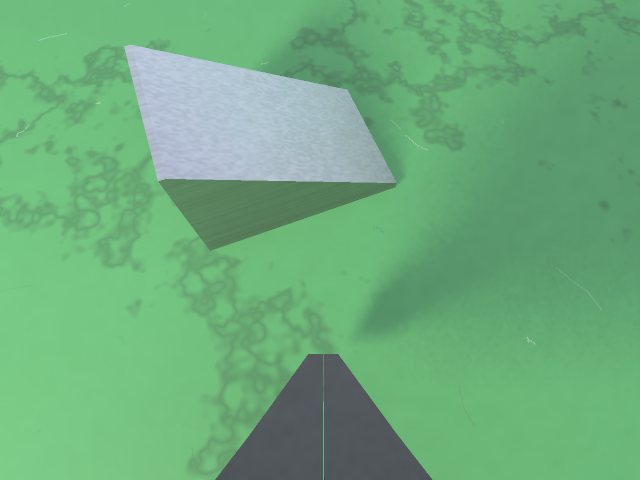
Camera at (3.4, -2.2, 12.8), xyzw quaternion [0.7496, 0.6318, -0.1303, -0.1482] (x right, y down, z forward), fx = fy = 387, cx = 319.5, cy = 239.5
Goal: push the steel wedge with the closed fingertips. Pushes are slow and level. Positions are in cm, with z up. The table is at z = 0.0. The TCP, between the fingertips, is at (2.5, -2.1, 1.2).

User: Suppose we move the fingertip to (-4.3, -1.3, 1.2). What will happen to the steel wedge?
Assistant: It slides, and turns counterclockwise by about 25° (seen from above).

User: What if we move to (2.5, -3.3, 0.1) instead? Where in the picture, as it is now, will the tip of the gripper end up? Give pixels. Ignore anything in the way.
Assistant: (284, 377)

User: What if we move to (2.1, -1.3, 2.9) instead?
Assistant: (351, 338)

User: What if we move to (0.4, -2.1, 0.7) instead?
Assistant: (312, 302)

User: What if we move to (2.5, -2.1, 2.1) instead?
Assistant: (323, 365)
